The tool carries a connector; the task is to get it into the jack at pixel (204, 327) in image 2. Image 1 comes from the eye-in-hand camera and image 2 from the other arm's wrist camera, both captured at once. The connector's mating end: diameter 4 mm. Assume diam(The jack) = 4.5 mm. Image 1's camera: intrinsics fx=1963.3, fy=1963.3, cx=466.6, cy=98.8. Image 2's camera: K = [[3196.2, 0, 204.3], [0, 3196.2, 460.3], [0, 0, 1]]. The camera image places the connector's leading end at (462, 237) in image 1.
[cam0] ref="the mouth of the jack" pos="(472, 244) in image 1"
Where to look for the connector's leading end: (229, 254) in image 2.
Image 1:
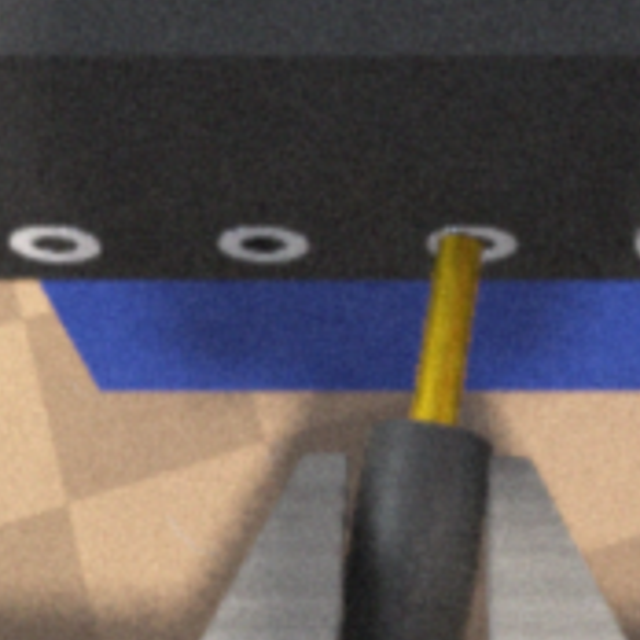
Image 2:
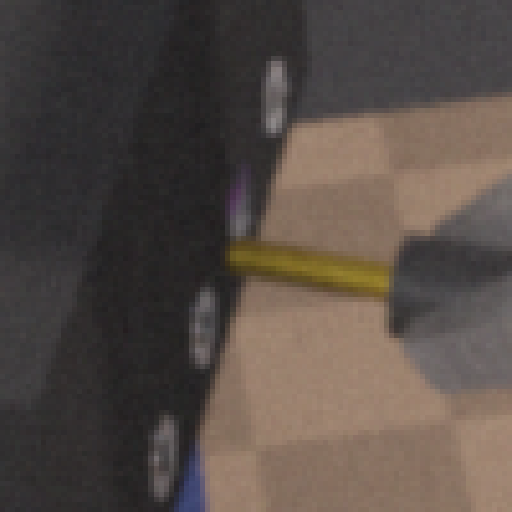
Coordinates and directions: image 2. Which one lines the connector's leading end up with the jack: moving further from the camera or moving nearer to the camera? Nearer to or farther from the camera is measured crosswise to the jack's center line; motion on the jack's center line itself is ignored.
Further
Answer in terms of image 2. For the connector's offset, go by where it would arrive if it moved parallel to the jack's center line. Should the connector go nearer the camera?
No
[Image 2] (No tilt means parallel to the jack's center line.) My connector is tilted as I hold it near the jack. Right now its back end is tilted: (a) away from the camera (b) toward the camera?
b
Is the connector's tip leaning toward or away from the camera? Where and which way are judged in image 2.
It's leaning away from the camera.
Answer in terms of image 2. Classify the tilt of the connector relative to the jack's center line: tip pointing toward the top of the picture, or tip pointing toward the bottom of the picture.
Up
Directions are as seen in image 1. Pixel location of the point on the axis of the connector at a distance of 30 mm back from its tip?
(408, 583)
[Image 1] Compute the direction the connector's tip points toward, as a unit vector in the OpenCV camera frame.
[0.14, -0.89, 0.42]
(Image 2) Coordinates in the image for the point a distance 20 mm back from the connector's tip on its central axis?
(421, 288)
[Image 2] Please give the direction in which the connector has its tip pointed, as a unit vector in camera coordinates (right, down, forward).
[-0.94, -0.19, 0.29]
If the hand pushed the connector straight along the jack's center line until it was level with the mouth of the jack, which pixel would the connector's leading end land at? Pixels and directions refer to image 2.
(192, 251)
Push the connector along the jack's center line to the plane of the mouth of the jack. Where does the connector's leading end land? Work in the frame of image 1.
(462, 197)
